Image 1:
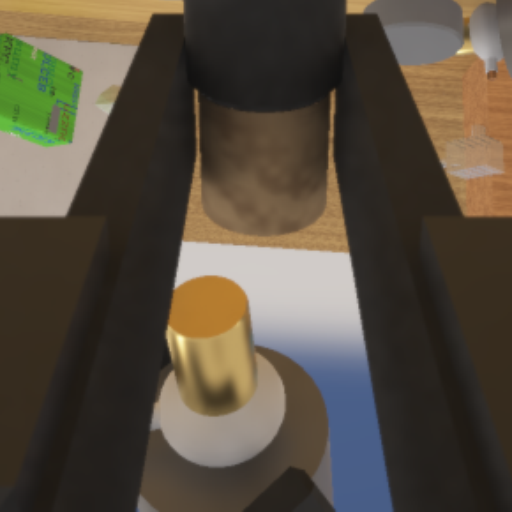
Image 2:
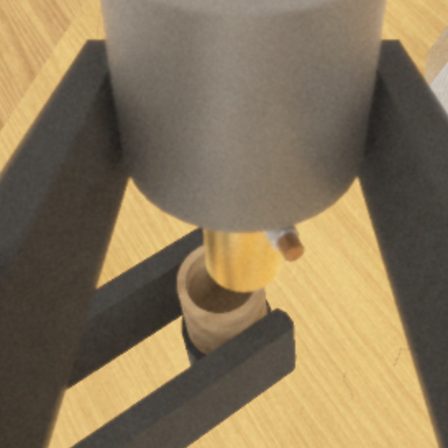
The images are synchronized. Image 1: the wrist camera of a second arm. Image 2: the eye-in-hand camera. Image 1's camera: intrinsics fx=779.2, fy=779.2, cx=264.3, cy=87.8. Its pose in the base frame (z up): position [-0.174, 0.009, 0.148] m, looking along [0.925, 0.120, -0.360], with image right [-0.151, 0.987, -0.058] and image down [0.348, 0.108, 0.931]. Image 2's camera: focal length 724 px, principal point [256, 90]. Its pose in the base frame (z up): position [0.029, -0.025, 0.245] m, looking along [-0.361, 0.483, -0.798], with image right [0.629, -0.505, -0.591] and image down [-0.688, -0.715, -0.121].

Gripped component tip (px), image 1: [205, 305]

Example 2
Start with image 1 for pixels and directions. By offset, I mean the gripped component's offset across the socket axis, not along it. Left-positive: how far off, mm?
9.4 mm
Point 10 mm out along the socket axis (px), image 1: [263, 253]
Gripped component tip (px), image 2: [243, 260]
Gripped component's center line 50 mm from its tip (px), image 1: [235, 485]

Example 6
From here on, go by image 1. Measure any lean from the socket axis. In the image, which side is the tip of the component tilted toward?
Left

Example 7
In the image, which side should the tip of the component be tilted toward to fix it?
Right
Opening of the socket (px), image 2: [220, 279]
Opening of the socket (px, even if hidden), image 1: [264, 199]

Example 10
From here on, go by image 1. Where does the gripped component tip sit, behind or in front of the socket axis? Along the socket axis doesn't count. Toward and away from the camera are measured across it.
Behind

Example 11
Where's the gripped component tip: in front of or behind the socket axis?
Behind
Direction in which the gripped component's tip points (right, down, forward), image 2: [-0.01, 0.77, 0.64]
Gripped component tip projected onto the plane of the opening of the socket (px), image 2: [249, 311]
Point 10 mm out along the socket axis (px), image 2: [217, 256]
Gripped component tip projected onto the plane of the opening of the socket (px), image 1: [201, 195]

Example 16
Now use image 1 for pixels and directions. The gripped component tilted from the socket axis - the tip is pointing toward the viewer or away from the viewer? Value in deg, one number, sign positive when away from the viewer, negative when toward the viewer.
-6

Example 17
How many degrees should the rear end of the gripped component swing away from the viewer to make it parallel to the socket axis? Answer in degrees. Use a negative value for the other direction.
-6

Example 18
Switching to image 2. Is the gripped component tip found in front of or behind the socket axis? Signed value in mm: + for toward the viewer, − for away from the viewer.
8.1

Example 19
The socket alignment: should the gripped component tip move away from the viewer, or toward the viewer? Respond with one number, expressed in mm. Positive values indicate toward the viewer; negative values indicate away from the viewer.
-8.1
